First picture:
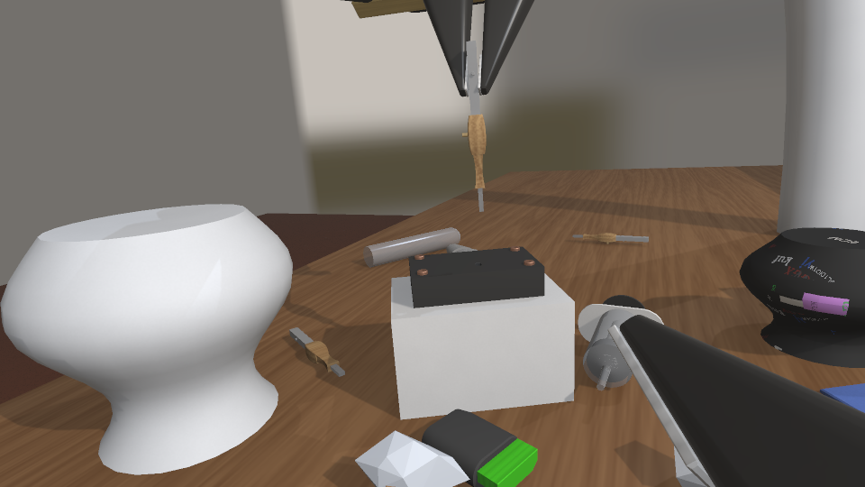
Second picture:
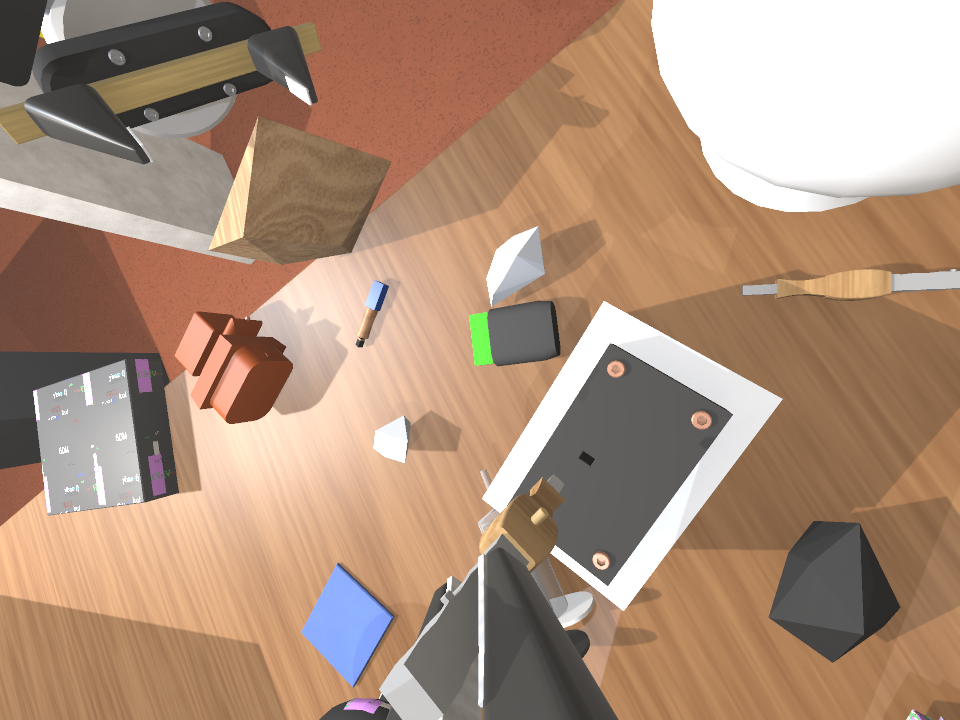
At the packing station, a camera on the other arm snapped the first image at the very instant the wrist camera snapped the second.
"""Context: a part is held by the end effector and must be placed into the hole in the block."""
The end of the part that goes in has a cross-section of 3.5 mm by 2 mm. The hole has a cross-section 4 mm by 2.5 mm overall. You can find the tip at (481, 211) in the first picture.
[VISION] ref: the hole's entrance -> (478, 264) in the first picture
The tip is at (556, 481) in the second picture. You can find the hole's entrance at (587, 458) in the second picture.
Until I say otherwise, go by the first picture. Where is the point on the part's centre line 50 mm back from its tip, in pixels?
(474, 97)

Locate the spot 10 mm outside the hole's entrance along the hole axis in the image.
(477, 243)

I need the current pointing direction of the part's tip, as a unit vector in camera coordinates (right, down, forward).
[0.08, 0.97, 0.21]

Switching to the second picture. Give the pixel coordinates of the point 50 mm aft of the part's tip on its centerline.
(491, 579)

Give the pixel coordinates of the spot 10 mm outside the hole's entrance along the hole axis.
(581, 466)

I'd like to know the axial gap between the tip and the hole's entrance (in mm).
26.1 mm

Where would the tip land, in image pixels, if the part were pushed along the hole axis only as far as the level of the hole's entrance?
(575, 459)

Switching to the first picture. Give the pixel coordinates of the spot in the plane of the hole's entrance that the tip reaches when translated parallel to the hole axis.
(483, 265)

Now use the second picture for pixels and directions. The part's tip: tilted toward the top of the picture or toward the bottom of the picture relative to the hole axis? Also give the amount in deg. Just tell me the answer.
up, 0.4 degrees

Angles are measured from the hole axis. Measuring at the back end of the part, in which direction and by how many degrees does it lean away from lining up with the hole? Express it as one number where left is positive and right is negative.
-2.1°

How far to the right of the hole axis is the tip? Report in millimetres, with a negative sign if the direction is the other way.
-3.5

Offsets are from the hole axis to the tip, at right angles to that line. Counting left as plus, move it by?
-3.5 mm

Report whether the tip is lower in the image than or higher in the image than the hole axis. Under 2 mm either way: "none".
none

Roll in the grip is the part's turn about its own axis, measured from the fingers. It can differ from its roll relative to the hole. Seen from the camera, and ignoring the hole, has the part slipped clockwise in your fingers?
No

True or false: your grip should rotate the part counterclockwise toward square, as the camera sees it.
False

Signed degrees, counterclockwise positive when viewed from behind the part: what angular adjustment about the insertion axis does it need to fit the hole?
+9.8

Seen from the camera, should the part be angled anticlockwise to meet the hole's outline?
Yes

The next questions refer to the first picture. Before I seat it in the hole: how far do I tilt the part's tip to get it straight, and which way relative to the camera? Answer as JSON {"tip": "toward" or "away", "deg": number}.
{"tip": "away", "deg": 1.9}

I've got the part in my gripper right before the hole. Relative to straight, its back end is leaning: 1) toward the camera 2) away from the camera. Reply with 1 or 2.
2
